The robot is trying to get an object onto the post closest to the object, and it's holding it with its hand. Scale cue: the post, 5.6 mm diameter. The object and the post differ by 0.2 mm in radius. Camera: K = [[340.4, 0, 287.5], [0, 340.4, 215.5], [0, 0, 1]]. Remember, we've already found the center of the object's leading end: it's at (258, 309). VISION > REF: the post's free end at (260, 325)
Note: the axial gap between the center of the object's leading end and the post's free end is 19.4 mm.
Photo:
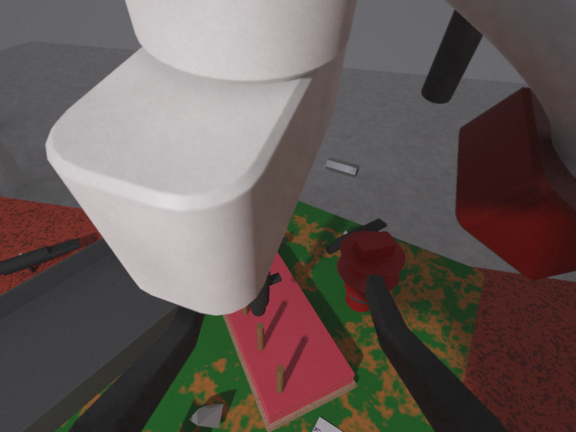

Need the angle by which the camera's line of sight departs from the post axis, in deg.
33 degrees
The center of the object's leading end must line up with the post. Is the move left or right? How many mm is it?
right, 1 mm
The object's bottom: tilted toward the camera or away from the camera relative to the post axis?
away
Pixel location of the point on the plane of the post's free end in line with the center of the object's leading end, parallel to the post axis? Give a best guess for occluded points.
(259, 325)
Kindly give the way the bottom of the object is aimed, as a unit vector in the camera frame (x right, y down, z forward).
[-0.06, 0.62, 0.78]
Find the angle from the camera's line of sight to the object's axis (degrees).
23 degrees
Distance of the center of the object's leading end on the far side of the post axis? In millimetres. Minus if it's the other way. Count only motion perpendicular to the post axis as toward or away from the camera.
1
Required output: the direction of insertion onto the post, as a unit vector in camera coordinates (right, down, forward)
[-0.03, 0.78, 0.62]
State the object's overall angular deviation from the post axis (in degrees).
13 degrees
